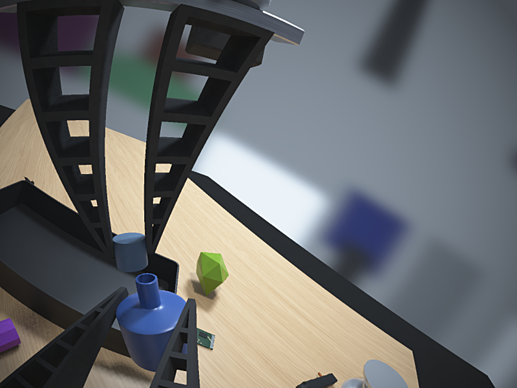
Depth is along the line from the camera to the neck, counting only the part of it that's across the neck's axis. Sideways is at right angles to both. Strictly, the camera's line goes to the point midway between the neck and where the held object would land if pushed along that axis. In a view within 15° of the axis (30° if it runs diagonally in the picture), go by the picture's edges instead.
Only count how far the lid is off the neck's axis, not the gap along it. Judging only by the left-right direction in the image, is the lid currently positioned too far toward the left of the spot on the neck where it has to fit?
Yes
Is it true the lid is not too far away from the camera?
Yes
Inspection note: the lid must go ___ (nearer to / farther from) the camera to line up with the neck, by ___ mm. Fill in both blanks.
Farther from, 1.8 mm
